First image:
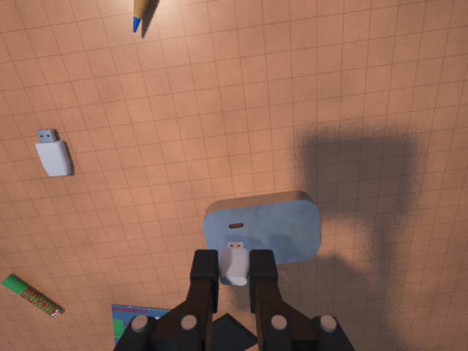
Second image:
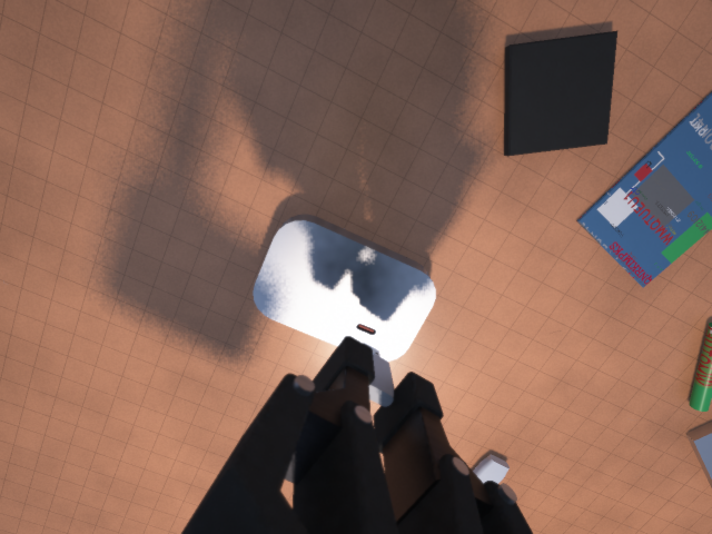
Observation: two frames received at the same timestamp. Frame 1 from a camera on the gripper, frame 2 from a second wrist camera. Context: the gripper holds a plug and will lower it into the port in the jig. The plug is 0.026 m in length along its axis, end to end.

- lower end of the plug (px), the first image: (235, 243)
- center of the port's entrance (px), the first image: (236, 225)
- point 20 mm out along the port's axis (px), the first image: (236, 248)
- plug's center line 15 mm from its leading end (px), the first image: (234, 263)
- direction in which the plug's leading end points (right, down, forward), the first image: [0.04, -0.37, 0.93]
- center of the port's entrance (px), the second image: (366, 329)
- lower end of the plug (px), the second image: (370, 348)
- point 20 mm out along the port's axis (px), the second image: (368, 355)
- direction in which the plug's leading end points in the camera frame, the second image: [-0.04, -0.36, 0.93]
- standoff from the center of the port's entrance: 0.0154 m
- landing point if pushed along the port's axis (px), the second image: (368, 328)
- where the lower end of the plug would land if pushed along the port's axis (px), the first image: (235, 226)
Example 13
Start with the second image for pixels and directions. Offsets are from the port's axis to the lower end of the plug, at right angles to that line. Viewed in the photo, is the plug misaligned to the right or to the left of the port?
Right
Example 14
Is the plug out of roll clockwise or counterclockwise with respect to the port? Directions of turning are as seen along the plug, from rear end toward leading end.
clockwise
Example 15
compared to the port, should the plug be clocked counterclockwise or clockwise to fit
counterclockwise
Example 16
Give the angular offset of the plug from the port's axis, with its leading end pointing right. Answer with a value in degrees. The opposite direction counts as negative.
-1
